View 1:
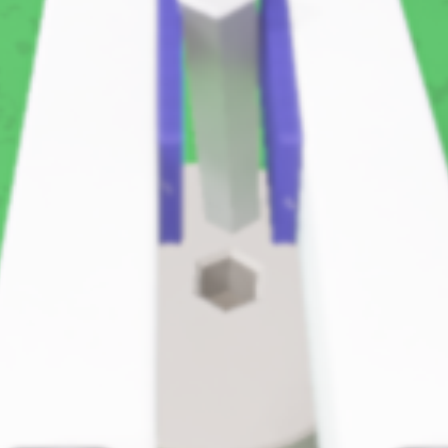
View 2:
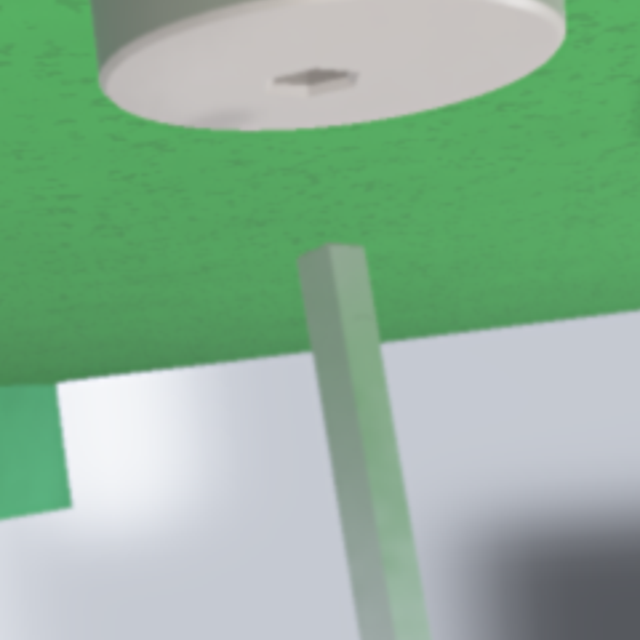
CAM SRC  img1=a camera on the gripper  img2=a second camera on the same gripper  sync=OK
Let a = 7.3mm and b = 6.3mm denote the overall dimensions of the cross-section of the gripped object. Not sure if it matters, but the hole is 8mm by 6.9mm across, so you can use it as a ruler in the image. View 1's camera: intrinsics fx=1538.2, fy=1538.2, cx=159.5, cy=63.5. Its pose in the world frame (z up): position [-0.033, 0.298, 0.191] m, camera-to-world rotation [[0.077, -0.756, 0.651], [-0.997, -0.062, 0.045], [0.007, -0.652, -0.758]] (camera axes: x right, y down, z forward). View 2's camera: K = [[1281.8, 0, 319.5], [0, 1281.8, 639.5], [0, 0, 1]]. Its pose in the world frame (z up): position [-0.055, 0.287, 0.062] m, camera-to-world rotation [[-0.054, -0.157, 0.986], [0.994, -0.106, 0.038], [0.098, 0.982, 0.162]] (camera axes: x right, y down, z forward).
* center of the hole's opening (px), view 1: [228, 279]
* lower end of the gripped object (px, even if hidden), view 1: [232, 205]
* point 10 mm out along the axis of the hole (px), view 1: [232, 233]
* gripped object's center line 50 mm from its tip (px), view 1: [219, 13]
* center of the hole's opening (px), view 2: [311, 83]
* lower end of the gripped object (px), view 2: [330, 256]
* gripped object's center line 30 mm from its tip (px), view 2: [382, 565]
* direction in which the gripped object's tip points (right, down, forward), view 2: [-0.16, -0.98, 0.12]
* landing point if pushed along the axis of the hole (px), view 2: [314, 83]
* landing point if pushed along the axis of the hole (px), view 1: [226, 279]
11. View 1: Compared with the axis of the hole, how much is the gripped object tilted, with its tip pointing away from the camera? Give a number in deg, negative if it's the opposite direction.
16.6
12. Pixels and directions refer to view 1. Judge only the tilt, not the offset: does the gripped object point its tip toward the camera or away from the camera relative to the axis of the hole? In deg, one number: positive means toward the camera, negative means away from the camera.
-16.6
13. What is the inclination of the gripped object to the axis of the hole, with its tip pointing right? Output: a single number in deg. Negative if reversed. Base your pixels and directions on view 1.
2.6
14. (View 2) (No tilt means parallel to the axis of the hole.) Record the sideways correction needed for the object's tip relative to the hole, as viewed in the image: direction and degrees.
Right, 4.0°
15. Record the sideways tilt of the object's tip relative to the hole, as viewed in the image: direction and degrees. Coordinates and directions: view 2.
Left, 4.0°
